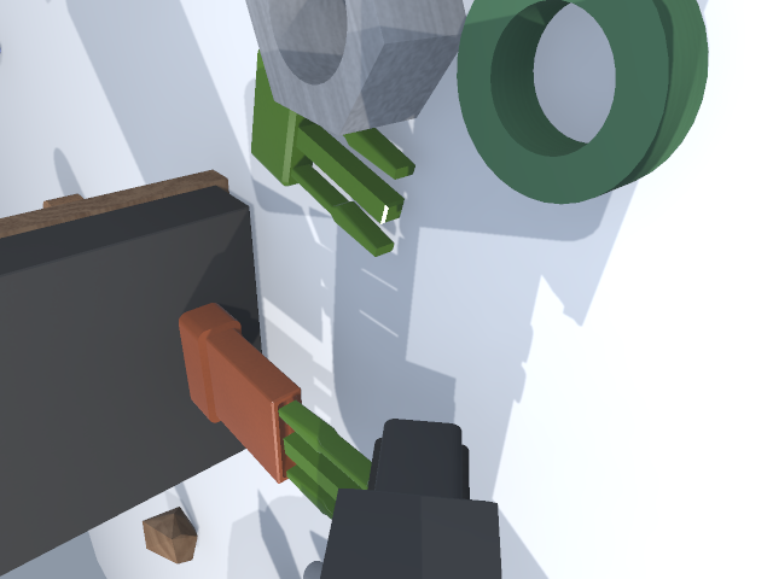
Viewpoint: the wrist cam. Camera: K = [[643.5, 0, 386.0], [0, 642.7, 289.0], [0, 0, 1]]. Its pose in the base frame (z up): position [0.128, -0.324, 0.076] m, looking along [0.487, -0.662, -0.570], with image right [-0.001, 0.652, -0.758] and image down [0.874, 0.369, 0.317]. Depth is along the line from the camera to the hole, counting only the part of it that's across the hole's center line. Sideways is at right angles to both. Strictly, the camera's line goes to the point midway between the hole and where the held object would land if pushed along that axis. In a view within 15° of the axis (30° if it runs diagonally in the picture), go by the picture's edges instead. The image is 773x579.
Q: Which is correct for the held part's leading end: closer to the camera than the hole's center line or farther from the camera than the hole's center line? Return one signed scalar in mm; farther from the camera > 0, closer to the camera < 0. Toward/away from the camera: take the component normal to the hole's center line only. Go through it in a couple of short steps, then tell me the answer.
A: Tip at (291, 439), hole at (290, 438)
Gap along the axis ≈ 3.4 mm
Pushed straight in, it lands at (283, 431)
Its miss has a component of 9.9 px closer to the camera
Scale that way ≈ 2.8 px/mm
Offset = 9.9 / 2.8 = 3.5 mm
Answer: -3.5
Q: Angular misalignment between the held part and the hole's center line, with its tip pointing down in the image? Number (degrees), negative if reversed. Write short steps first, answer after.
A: Tip at (291, 439)
10 mm back along its center line: (319, 464)
If it were straight, that would be at (318, 466)
The difference has a component of 2.1 px up in the image
At about 4.98 px/mm, that's 2.1 / 4.98 = 0.4 mm
Its tail end leans asin(0.4 / 10) = 2° that way, so its tip points down in the image
Answer: 2
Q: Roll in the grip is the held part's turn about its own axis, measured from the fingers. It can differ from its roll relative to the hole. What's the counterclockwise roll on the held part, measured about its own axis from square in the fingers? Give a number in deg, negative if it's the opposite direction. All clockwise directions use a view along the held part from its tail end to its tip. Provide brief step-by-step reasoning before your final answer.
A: Across its tip, its midline runs from (282, 444) to (300, 434)
Square in the fingers, that would run from (282, 444) to (300, 434)
So it's rolled about 0°
Answer: 0
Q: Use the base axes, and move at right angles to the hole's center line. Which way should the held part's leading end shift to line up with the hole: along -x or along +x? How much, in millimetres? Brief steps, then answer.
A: Move down in the image ≈ 0.0 mm, along [0.47, -0.02, 0.88]
Move farther from the camera ≈ 3.5 mm, along [0.88, -0.04, -0.47]
x: 0.0 × 0.47 + 3.5 × 0.88 = 3.1 mm
Answer: 3.1 mm +x
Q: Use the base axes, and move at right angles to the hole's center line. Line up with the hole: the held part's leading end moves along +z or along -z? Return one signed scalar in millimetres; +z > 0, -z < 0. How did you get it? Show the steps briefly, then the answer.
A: Move down in the image ≈ 0.0 mm, along [0.47, -0.02, 0.88]
Move farther from the camera ≈ 3.5 mm, along [0.88, -0.04, -0.47]
z: 0.0 × 0.88 + 3.5 × -0.47 = -1.6 mm
Answer: -1.6
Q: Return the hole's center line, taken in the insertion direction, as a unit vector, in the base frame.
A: [-0.04, -1.00, 0.00]
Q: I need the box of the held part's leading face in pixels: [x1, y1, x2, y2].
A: [278, 399, 304, 478]
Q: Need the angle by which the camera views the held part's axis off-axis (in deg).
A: 50
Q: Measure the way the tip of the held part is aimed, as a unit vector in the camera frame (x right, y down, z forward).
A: [-0.67, -0.36, 0.65]
